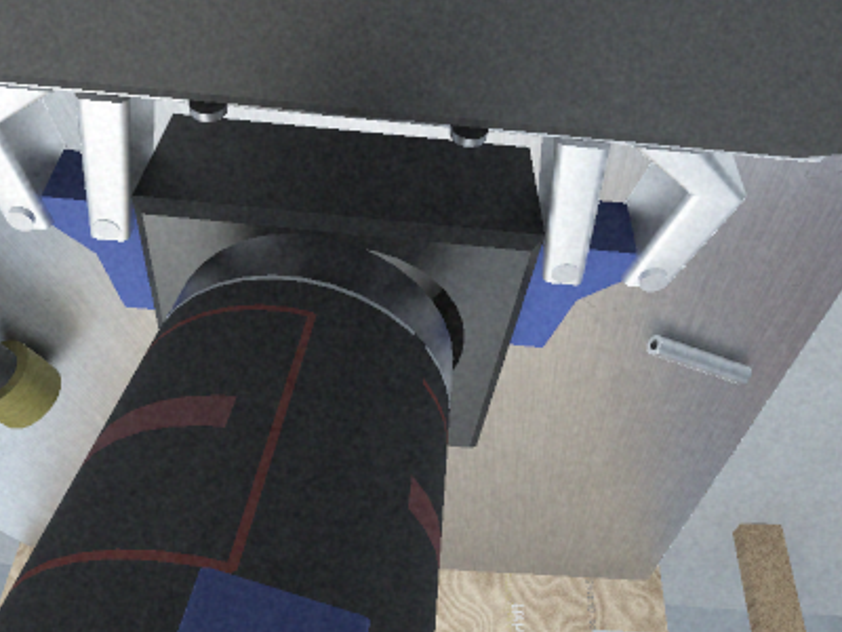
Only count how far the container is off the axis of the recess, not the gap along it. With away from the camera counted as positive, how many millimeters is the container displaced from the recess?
-15.6 mm
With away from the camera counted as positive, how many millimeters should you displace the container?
15.6 mm
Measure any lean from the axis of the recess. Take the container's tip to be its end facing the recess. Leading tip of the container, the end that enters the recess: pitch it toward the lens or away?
Toward the lens
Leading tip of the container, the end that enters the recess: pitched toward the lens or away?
Away
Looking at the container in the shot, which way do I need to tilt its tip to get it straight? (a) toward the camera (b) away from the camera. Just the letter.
a
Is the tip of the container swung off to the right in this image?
Yes.
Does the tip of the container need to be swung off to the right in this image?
No.
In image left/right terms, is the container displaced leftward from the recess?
Yes
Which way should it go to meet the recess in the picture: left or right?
Right
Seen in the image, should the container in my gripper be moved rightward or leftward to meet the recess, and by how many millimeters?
Rightward, 5.2 mm
